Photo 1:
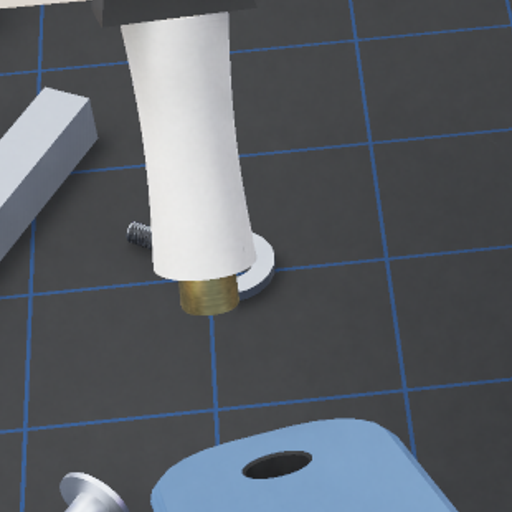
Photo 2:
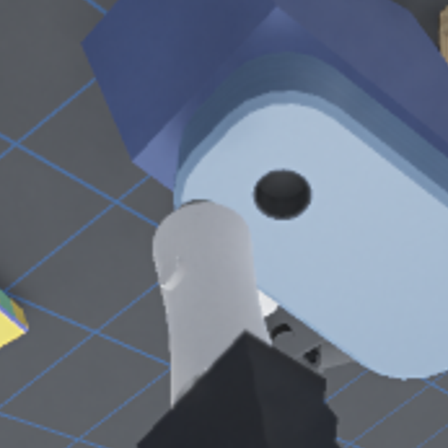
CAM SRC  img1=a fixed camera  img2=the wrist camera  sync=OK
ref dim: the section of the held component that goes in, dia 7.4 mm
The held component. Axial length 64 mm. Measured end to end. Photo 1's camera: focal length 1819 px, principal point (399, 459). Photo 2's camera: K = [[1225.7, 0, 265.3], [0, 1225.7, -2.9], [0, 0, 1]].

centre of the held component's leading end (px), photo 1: (210, 305)
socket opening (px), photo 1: (277, 464)
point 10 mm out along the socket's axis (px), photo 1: (260, 389)
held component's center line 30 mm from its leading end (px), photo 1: (181, 71)
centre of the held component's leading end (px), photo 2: (198, 221)
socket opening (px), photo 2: (282, 194)
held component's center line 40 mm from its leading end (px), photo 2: (234, 428)
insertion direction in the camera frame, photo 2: [0.00, -0.37, 0.93]
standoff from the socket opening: 18.3 mm
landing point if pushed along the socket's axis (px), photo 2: (204, 155)
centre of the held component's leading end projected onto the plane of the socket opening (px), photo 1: (241, 438)
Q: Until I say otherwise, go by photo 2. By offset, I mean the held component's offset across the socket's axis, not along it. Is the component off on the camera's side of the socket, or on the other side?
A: the camera's side
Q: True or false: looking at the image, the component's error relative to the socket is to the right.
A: False
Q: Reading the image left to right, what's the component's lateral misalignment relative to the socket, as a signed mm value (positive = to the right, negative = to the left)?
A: -11.9 mm
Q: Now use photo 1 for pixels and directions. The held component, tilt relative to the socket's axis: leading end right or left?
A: left
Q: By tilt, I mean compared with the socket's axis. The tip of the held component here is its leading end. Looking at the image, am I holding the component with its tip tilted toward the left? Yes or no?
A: Yes
